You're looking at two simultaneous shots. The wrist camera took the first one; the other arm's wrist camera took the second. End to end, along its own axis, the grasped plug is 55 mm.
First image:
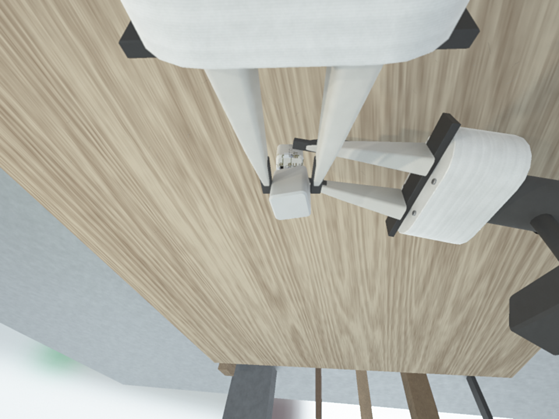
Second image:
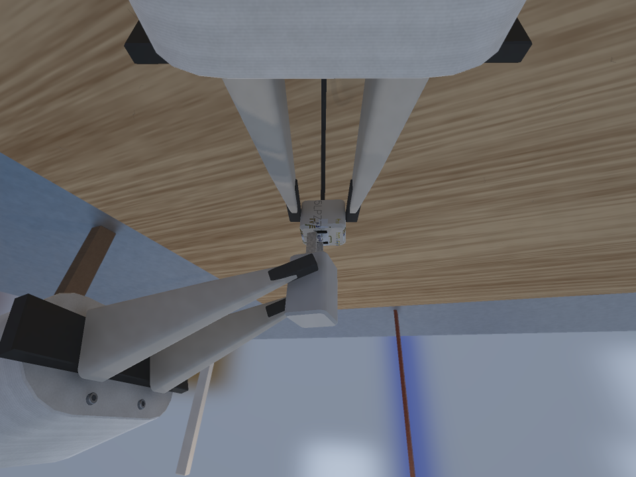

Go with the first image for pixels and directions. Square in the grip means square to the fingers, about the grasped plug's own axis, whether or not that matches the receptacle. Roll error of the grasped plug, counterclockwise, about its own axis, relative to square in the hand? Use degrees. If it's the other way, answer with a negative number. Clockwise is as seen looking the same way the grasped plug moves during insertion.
12.6
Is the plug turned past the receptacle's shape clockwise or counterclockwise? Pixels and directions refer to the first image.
counterclockwise
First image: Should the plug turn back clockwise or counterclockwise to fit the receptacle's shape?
clockwise
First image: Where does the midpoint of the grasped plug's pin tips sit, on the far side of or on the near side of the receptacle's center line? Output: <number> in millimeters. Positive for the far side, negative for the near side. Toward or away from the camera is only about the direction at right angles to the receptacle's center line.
-3.7
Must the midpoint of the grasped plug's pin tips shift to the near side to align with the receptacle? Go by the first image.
no
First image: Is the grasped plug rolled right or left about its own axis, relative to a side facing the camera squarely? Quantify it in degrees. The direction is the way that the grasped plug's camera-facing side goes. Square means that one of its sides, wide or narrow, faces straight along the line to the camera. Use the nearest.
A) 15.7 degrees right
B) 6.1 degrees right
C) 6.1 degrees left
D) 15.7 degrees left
D
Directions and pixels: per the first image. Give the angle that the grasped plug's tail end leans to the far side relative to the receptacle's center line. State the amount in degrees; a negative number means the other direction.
-0.3
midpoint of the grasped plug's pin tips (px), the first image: [293, 167]
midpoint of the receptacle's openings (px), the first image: [288, 170]
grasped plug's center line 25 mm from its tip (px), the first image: [291, 183]
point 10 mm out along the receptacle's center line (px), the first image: [288, 176]
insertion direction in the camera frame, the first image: [0.04, -0.65, 0.76]
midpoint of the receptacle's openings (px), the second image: [321, 237]
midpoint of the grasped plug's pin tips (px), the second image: [315, 237]
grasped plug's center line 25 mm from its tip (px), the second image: [314, 271]
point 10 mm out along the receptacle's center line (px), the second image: [321, 250]
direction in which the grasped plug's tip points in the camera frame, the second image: [0.03, -0.84, 0.55]
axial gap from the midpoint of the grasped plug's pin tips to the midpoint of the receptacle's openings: 2.4 mm
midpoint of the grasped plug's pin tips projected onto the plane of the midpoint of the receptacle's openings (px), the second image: [315, 234]
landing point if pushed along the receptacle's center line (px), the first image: [293, 166]
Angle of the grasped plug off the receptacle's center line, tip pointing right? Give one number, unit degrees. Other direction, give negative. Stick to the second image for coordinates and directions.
0.0
